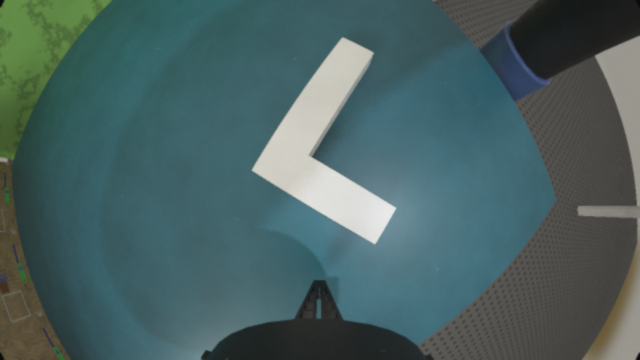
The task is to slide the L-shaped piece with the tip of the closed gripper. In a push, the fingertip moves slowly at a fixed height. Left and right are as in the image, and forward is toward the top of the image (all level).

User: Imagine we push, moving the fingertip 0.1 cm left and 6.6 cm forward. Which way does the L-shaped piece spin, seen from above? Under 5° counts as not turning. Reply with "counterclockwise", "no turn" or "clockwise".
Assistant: no turn

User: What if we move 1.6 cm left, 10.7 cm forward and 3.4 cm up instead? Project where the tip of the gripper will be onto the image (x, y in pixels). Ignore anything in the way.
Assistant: [289, 114]

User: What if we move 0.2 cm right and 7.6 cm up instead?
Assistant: [323, 349]
